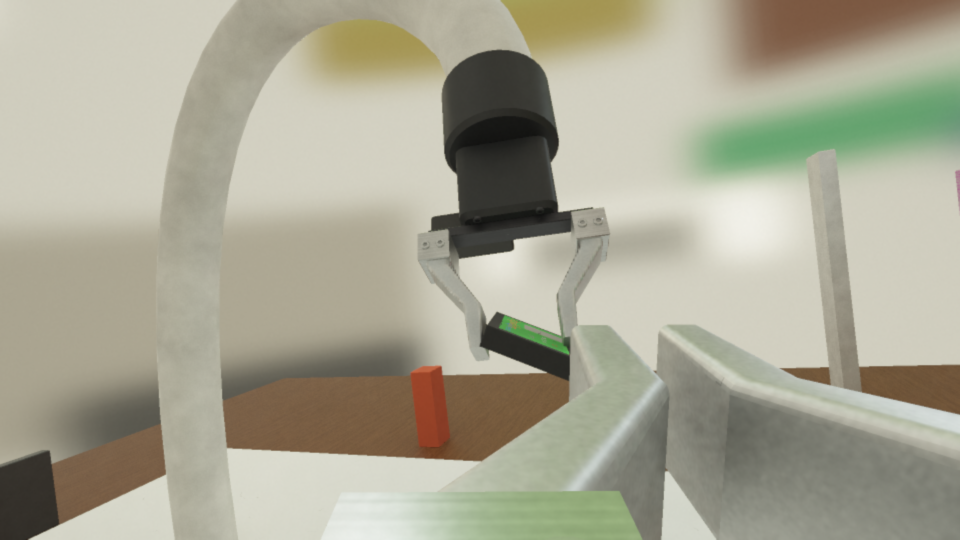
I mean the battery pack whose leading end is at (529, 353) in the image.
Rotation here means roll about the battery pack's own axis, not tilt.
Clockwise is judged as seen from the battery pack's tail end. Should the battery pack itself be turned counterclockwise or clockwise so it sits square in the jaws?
clockwise
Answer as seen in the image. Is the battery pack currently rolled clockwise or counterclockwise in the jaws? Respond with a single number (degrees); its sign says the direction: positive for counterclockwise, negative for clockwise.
-27.8
